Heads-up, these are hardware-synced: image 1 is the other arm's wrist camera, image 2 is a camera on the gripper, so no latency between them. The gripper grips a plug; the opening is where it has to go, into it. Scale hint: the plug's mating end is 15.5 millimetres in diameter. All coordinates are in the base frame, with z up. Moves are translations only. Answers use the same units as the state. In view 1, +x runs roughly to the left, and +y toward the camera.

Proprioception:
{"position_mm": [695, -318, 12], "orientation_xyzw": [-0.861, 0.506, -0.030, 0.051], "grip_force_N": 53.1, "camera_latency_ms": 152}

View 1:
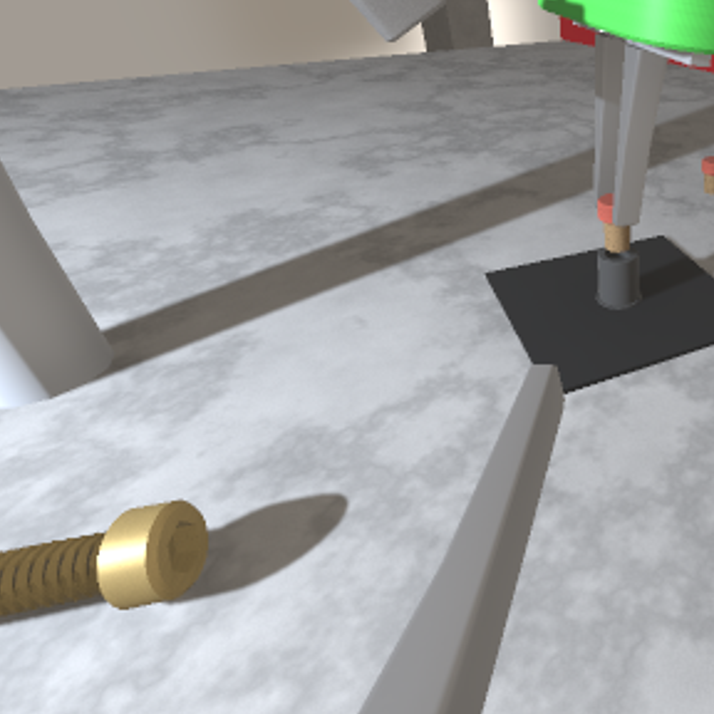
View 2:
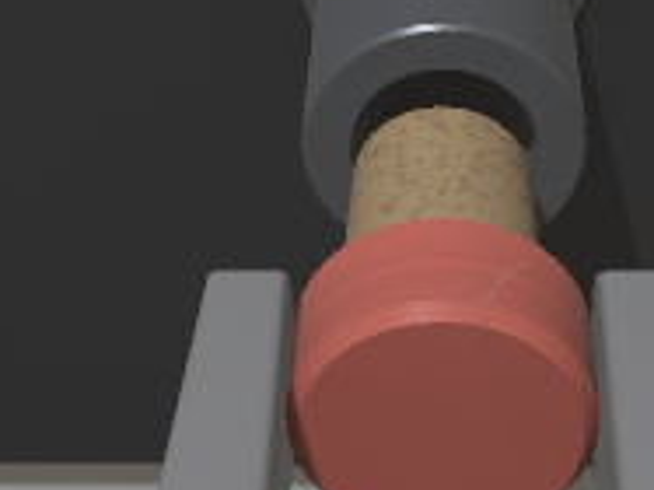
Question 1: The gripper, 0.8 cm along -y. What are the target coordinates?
[695, -326, 12]
